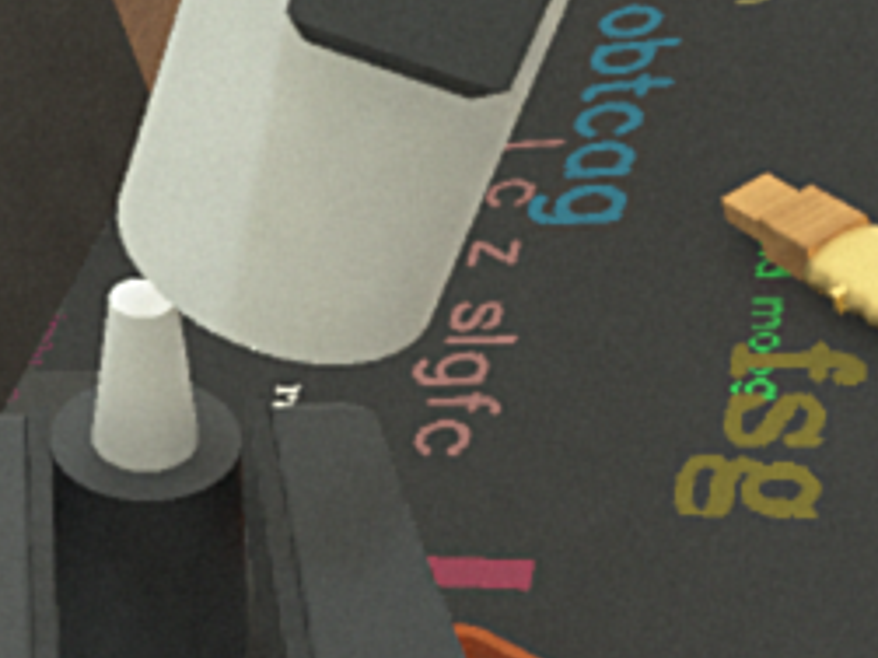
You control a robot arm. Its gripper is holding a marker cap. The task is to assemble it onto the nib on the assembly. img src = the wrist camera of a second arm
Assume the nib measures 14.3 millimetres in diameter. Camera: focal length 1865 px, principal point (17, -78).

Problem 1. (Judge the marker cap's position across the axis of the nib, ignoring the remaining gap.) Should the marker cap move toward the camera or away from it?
away
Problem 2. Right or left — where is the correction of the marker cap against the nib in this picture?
Left
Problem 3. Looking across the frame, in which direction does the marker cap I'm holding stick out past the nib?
To the right.
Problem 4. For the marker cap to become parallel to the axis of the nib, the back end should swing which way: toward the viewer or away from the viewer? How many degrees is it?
5° away
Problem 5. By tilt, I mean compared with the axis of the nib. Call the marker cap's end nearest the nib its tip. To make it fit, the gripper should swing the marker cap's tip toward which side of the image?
Right
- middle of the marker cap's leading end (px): (274, 251)
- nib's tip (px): (143, 297)
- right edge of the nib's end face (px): (176, 298)
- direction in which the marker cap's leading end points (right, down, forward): [-0.22, 0.85, 0.48]
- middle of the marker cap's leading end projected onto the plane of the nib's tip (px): (271, 423)
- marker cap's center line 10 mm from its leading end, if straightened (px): (277, 94)
